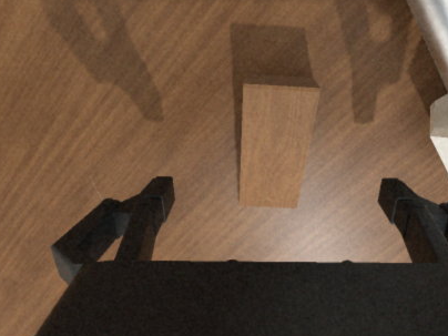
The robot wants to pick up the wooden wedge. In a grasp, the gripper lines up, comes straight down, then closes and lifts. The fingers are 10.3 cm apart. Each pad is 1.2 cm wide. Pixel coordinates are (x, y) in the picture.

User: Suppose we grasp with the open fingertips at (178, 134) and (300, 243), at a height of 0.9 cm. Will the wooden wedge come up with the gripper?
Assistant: No.
